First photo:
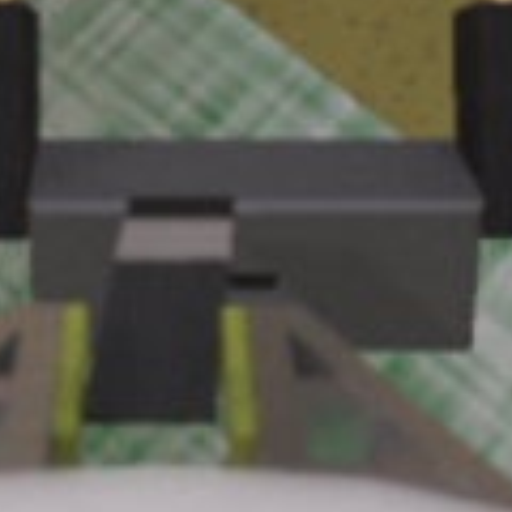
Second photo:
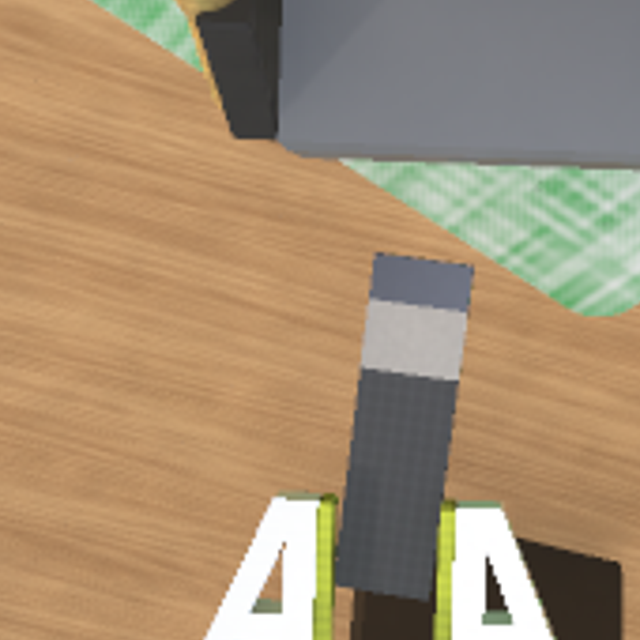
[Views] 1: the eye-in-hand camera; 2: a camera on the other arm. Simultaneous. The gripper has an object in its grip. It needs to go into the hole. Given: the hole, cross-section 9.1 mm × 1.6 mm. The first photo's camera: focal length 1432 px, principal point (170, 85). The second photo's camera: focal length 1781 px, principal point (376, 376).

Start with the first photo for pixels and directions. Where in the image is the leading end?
(182, 203)
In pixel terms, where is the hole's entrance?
(227, 285)
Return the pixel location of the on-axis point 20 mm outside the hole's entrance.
(240, 403)
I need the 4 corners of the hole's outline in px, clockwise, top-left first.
(177, 277), (277, 276), (277, 293), (177, 293)
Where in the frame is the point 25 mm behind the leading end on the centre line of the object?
(154, 377)
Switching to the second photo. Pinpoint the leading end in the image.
(424, 259)
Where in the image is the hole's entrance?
(481, 161)
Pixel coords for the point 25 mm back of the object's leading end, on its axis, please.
(387, 540)
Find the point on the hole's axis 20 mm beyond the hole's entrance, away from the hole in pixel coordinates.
(472, 377)
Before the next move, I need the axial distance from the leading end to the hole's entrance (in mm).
9.1 mm
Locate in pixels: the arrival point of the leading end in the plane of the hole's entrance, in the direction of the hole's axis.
(429, 153)
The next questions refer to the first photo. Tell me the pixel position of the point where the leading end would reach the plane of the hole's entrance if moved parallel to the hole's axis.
(180, 161)
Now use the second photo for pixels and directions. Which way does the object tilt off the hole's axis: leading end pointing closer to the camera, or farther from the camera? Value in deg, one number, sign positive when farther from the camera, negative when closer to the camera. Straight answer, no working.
-4
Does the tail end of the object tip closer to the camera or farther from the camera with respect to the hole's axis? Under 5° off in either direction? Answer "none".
none
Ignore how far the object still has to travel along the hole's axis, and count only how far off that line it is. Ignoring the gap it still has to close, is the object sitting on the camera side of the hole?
Yes
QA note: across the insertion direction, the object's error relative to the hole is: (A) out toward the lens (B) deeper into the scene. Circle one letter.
A
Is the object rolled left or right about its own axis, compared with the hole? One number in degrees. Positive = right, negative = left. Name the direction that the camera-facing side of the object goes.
-3
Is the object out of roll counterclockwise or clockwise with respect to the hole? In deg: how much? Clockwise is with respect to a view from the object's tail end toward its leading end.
Counterclockwise, 3°
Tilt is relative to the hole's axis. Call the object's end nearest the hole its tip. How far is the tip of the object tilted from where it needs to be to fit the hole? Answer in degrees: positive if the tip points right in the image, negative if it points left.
+5°
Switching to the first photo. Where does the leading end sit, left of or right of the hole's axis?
Left
